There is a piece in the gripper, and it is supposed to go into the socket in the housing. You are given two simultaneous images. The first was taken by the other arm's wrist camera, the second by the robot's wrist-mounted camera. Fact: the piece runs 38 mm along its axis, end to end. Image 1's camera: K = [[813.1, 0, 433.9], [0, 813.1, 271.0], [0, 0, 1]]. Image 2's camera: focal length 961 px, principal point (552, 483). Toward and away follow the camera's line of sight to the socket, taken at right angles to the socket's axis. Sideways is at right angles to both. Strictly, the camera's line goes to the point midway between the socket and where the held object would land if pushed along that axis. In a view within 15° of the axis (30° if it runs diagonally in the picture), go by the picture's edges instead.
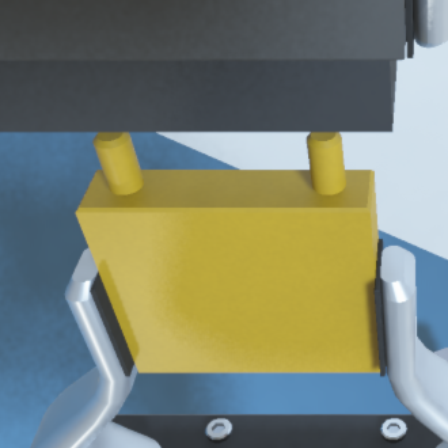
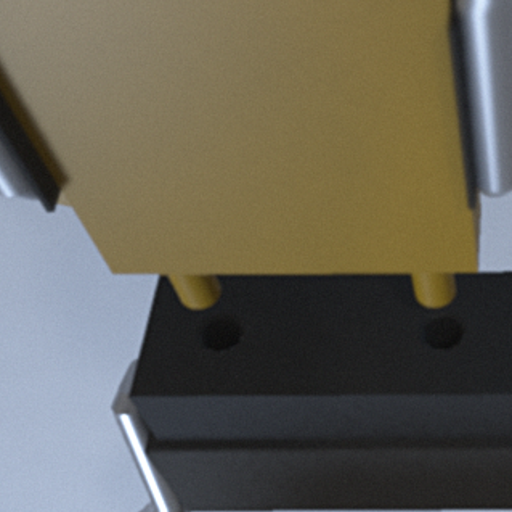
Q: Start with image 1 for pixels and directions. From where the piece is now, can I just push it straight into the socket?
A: Yes. It's lined up and straight, so push it straight in.
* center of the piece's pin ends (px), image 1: (216, 134)
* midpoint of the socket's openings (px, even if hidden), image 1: (206, 88)
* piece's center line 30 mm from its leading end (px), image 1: (256, 313)
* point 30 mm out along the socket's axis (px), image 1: (249, 283)
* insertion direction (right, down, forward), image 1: [0.00, -0.72, -0.69]
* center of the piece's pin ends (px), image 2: (319, 296)
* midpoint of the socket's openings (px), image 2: (331, 331)
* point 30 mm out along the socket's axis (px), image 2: (255, 105)
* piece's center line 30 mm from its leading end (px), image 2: (233, 41)
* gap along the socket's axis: 6.0 mm
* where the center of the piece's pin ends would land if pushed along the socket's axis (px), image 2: (331, 331)
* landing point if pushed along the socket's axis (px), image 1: (206, 88)
